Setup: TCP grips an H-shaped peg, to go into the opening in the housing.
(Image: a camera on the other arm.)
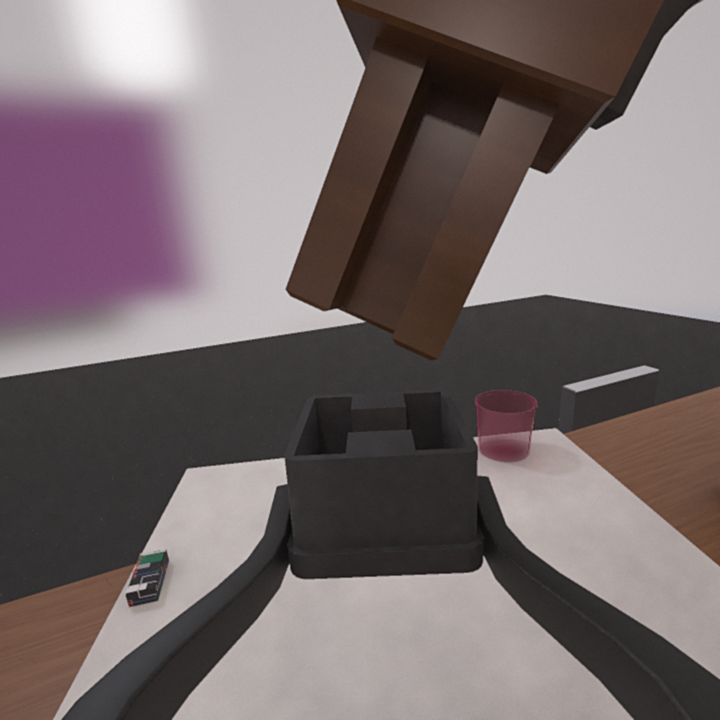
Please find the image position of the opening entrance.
[378, 418]

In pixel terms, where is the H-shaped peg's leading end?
[373, 321]

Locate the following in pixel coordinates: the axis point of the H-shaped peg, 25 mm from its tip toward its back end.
[413, 228]

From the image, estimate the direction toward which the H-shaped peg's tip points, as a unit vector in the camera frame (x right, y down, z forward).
[-0.38, 0.89, 0.25]

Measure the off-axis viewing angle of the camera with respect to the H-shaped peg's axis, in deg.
81.2

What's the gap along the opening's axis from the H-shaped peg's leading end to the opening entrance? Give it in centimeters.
2.39 cm

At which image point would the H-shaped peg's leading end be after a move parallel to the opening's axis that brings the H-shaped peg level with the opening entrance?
[378, 407]

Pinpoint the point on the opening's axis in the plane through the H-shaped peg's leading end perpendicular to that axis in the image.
[374, 326]

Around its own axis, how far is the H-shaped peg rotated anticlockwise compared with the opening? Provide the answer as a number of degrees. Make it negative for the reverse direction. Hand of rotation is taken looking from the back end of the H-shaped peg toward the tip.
-12.1

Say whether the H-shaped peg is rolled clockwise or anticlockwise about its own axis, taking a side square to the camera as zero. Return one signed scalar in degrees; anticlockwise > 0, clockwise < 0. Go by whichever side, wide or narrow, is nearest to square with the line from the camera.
-8.0

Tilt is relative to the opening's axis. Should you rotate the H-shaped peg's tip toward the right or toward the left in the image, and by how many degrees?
Toward the right, 25.7°

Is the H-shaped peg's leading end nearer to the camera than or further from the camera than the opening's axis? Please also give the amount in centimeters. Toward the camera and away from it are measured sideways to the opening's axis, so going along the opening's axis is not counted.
0.85 cm further

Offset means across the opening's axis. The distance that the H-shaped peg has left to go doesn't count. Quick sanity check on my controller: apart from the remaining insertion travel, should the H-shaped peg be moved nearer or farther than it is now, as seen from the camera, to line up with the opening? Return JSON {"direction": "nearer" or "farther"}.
{"direction": "nearer"}

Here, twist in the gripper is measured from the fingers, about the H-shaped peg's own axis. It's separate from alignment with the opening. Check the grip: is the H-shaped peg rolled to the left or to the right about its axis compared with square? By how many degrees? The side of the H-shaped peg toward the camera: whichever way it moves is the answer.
12.1° left
